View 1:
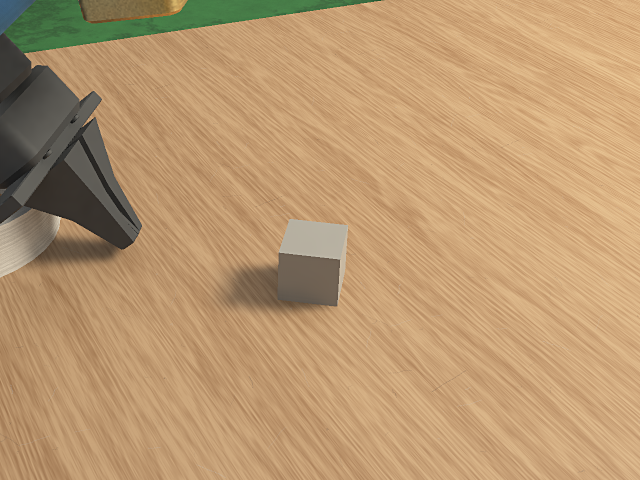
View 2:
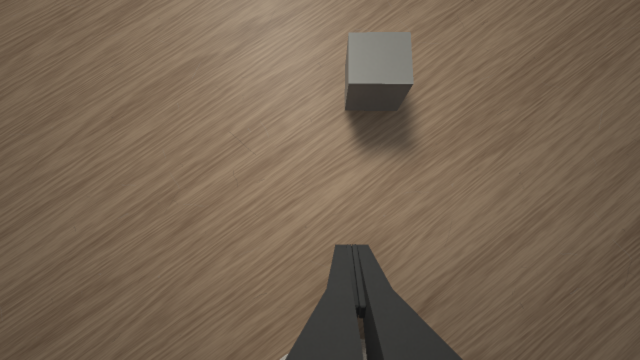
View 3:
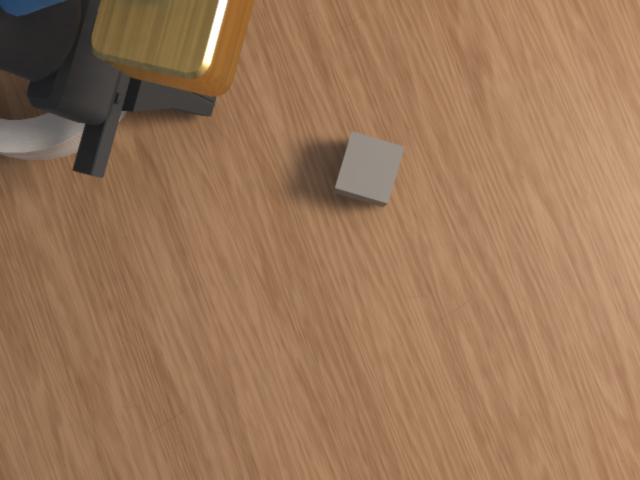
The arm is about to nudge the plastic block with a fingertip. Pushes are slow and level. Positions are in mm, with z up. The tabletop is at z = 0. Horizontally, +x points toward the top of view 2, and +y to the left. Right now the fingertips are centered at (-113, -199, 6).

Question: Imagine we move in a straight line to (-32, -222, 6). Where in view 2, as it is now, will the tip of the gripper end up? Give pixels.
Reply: (390, 82)

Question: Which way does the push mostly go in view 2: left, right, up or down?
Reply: up

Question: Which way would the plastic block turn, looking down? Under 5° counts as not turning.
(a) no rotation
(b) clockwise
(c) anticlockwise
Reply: c
